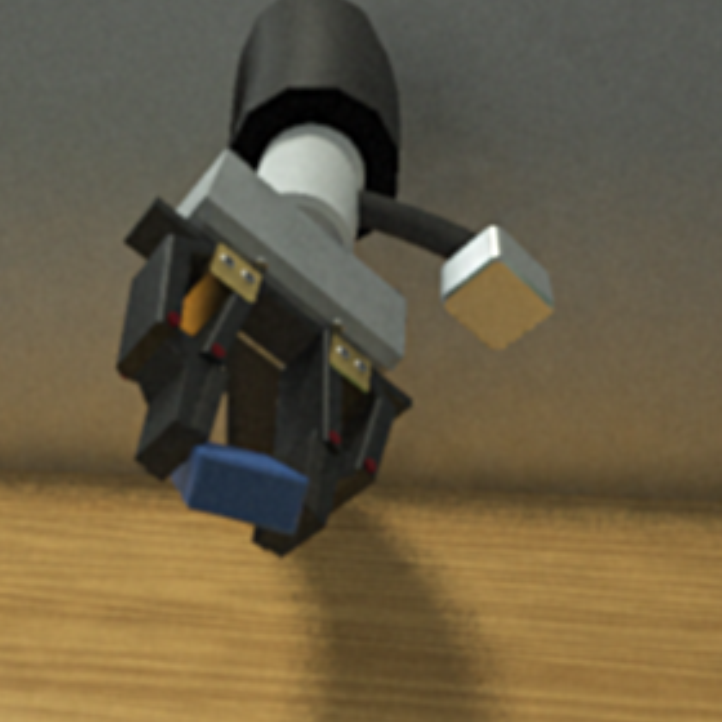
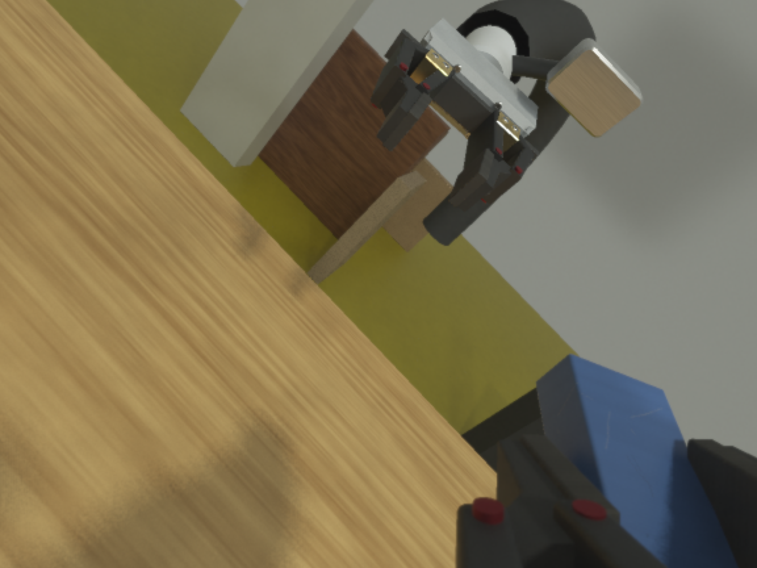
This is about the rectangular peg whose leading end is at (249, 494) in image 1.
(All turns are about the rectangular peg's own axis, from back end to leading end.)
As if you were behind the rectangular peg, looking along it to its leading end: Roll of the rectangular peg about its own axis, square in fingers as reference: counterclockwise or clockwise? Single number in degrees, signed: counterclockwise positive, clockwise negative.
-20.2
